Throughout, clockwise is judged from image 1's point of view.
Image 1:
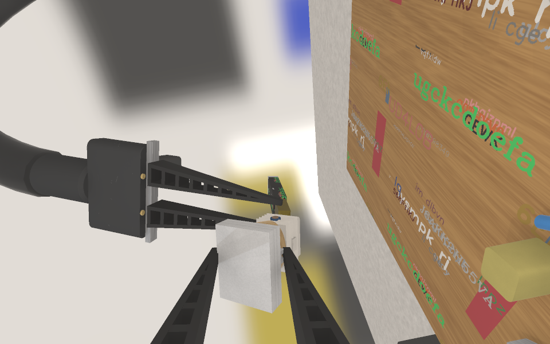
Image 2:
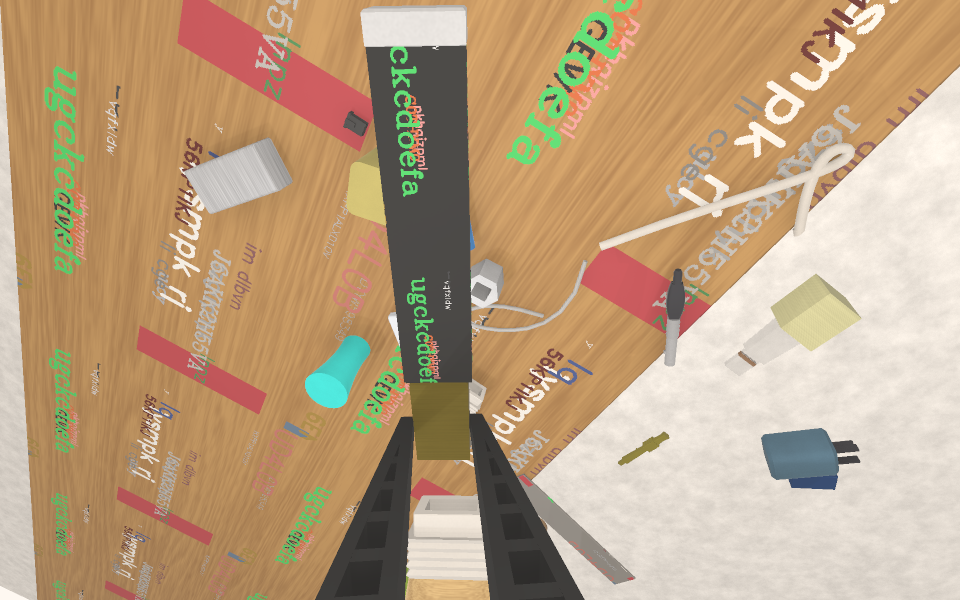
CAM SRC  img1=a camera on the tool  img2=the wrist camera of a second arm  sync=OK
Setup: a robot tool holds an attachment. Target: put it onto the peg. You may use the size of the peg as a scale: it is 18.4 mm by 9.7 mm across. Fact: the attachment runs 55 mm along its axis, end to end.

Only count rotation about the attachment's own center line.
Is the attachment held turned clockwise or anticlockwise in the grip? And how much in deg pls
3.6 deg anticlockwise
